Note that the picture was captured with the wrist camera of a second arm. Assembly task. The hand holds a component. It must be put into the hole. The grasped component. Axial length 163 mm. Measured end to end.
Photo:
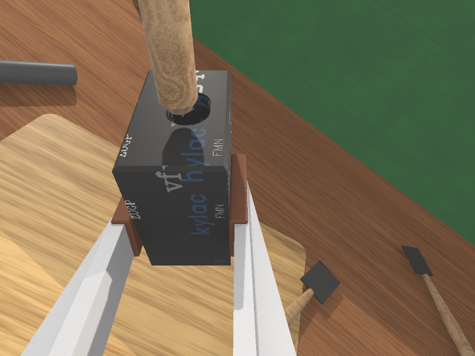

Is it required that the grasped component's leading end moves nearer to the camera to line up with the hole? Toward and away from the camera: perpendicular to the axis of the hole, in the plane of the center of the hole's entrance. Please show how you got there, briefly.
Leading end at (179, 105), hole at (188, 107)
Gap along the axis ≈ 4.6 mm
Pushed straight in, it lands at (182, 118)
Its miss has a component of 10.2 px nearer to the camera
Scale that way ≈ 1.99 px/mm
Offset = 10.2 / 1.99 = 5.1 mm
Answer: no
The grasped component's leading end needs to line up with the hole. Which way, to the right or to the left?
right
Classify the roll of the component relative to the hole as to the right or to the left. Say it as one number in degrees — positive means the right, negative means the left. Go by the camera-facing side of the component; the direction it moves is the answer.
7
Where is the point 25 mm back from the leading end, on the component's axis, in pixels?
(166, 13)
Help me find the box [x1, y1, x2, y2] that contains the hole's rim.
[165, 91, 210, 125]
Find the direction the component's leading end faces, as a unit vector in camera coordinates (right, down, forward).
[-0.01, 0.66, 0.75]
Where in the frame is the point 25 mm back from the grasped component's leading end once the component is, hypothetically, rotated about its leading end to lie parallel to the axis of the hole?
(165, 12)
